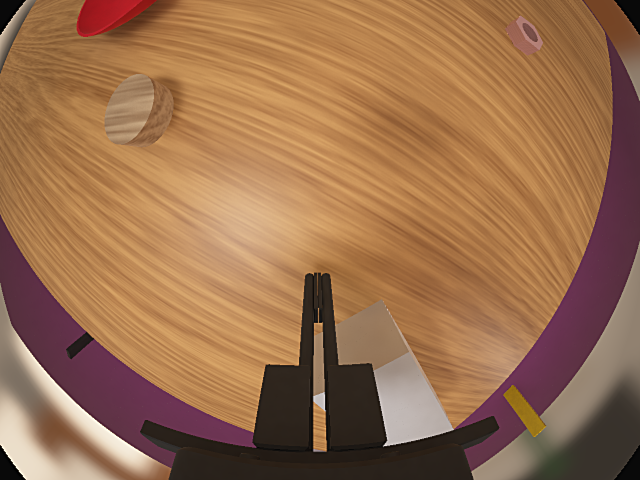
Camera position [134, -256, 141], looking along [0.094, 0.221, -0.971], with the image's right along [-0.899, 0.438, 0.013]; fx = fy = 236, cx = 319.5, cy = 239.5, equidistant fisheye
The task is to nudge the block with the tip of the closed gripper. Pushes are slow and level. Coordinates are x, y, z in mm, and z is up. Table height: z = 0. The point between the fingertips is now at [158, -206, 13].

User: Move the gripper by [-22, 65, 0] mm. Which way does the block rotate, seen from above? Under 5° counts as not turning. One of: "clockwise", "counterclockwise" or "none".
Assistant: clockwise

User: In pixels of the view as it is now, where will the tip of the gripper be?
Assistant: [387, 341]

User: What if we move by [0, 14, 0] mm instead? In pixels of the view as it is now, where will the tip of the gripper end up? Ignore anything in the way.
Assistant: [327, 297]

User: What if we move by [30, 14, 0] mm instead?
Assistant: [284, 316]

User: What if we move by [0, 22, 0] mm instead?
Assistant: [333, 307]

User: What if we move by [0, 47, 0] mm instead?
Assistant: [348, 335]
